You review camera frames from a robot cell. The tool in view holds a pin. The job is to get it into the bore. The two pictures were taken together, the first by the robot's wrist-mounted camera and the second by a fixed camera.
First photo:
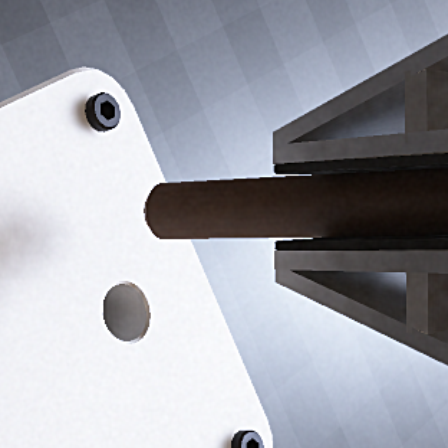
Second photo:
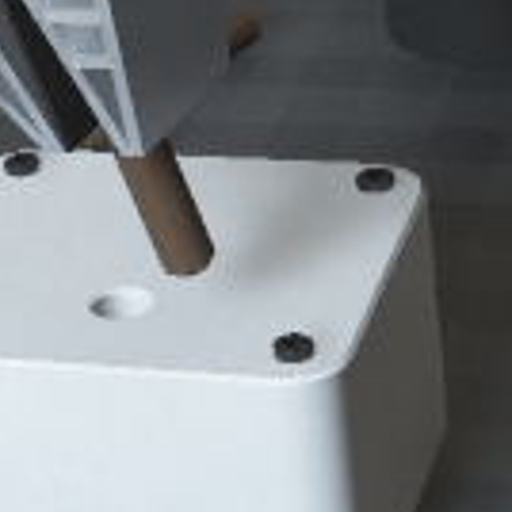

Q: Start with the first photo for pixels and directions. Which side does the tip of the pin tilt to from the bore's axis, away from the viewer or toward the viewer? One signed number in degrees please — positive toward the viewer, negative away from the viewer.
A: +11
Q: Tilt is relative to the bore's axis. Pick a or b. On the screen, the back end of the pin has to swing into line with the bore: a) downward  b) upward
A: b
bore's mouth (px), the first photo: [126, 312]
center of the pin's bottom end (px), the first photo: [155, 211]
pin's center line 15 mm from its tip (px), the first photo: [296, 206]
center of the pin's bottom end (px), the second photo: [192, 265]
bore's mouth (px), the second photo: [121, 303]
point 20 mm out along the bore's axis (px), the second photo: [99, 126]
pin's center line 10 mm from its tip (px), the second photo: [156, 183]
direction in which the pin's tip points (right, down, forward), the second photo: [0.40, 0.86, 0.32]
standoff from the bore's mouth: 6.5 mm
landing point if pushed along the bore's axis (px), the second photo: [198, 323]
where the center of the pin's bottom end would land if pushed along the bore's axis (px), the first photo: [111, 223]
